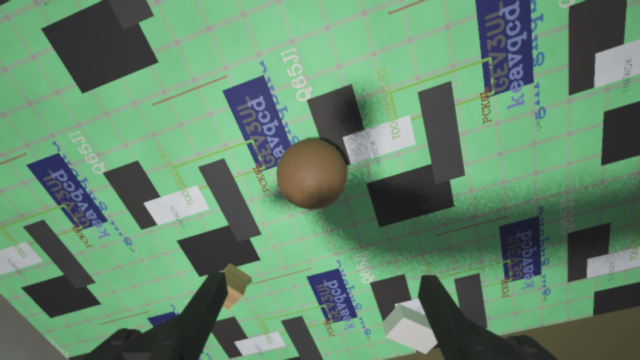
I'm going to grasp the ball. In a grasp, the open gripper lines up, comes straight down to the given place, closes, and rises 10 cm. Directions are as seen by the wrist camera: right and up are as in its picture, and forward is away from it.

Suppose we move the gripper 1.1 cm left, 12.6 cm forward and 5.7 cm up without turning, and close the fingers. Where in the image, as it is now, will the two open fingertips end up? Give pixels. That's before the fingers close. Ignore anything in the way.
(264, 165) and (353, 166)

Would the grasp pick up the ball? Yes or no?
Yes

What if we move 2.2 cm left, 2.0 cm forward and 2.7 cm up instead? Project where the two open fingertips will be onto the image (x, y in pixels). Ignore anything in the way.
(195, 213) and (358, 215)

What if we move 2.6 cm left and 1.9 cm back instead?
(132, 305) and (364, 309)

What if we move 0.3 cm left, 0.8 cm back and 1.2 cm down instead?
(210, 322) and (419, 326)
